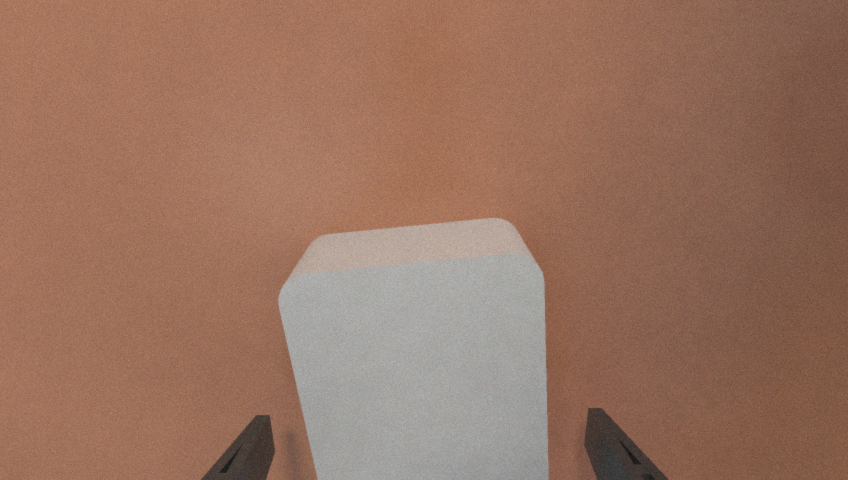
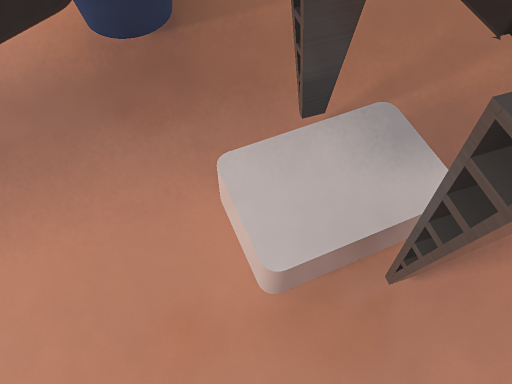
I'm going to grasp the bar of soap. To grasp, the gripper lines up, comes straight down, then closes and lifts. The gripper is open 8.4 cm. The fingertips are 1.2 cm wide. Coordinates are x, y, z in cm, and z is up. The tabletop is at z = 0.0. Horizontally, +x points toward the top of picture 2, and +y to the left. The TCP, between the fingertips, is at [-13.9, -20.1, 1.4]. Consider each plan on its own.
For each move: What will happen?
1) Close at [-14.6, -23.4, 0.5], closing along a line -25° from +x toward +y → It slips out as the fingers close.
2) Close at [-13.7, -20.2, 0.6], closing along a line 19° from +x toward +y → It's held firmly, and lifts cleanly.
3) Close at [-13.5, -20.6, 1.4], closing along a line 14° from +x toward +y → It's held firmly, and lifts cleanly.
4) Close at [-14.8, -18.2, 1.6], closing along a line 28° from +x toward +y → It's held firmly, and lifts cleanly.
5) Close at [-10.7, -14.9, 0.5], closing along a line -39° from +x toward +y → The fingers miss it, and close on air.
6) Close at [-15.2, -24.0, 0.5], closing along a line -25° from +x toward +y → It slips out as the fingers close.
